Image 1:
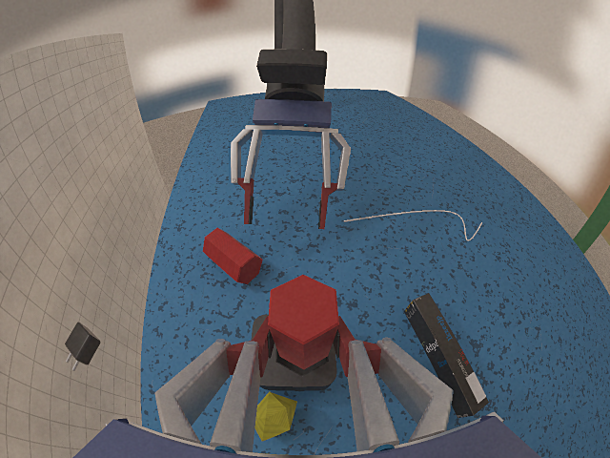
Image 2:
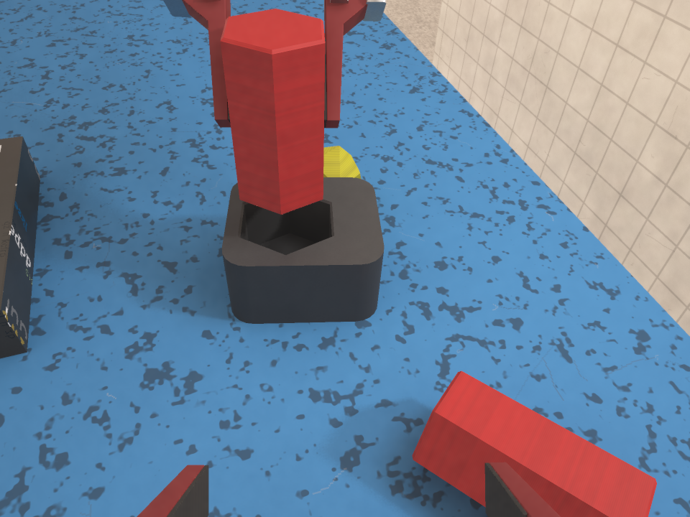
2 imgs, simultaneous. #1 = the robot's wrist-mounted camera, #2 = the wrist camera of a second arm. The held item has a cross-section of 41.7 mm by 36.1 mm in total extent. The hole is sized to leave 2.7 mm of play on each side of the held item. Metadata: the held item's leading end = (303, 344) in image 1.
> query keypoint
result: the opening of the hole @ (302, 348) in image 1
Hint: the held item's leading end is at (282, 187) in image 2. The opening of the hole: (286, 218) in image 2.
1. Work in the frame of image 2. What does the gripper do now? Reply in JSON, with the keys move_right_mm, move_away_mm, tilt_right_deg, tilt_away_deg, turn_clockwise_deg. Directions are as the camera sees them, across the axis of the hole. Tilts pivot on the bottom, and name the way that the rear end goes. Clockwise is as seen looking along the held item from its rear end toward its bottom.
{"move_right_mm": 1.3, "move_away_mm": -1.7, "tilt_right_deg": 0, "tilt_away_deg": 0, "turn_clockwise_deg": 0}

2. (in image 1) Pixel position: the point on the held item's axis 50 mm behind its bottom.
(303, 320)

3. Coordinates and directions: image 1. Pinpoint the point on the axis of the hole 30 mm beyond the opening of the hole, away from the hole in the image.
(301, 337)

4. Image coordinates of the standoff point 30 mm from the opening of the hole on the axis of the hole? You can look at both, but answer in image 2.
(284, 164)

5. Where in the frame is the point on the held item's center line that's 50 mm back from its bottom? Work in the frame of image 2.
(276, 81)

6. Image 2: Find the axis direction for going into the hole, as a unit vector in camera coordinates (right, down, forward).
[-0.05, 0.72, 0.69]

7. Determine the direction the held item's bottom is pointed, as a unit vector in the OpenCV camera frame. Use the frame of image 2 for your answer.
[-0.05, 0.72, 0.69]

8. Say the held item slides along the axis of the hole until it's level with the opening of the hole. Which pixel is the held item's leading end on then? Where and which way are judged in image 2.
(283, 216)

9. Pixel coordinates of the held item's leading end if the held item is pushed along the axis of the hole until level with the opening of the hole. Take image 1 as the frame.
(303, 349)

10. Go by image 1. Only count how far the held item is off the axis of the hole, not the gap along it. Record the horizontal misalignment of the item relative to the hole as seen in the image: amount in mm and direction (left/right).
1 mm right

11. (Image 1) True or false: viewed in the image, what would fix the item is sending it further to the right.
False
